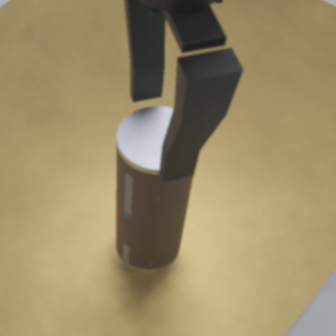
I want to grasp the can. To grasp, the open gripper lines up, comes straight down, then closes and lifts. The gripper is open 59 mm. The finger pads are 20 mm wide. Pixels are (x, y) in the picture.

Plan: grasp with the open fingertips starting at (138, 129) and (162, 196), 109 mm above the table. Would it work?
Yes.
